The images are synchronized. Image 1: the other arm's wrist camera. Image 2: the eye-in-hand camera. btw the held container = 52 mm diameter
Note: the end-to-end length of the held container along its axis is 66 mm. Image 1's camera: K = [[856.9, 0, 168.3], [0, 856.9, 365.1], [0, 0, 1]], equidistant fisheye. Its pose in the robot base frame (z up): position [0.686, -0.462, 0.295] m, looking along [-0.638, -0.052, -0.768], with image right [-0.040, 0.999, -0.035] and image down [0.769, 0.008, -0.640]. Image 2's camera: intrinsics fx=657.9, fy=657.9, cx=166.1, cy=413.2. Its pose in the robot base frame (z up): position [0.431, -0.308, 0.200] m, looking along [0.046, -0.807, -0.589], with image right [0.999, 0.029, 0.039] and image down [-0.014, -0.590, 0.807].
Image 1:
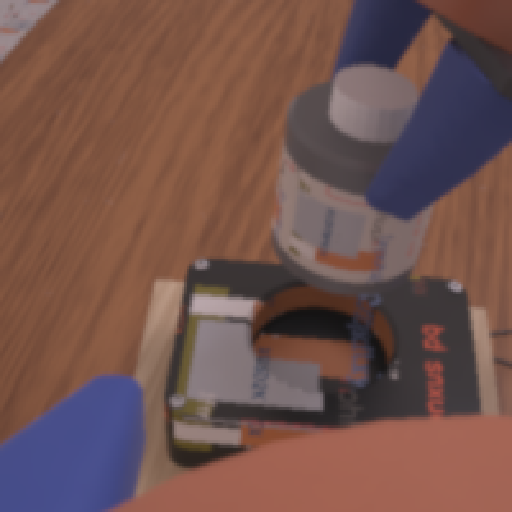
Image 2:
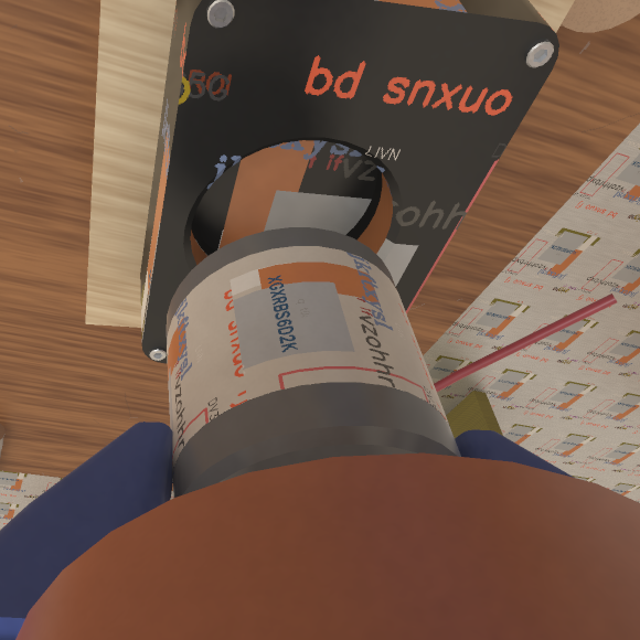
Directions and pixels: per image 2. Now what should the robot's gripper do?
Swing the held container's rear end 3° to the far side, pivoting on its leading end. Move the held container 7.2 mm right and 7.7 mm to the far side. Then guide it straight in.
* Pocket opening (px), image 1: (322, 333)
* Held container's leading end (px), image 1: (343, 247)
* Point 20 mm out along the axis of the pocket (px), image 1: (328, 295)
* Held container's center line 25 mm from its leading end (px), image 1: (355, 191)
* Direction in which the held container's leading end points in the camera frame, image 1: [-0.02, 0.64, 0.76]
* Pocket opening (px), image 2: (291, 237)
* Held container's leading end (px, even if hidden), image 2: (278, 317)
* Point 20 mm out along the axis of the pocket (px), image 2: (303, 289)
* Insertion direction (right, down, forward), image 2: [-0.04, -0.81, 0.59]
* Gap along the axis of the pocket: 34.7 mm
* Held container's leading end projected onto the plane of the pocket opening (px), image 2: (259, 222)
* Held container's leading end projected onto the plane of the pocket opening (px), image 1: (333, 315)
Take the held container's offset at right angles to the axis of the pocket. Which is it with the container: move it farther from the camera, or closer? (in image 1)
Move it closer to the camera, 10.0 mm.
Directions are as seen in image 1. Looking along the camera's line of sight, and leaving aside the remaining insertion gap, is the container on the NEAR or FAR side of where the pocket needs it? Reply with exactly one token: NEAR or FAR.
FAR
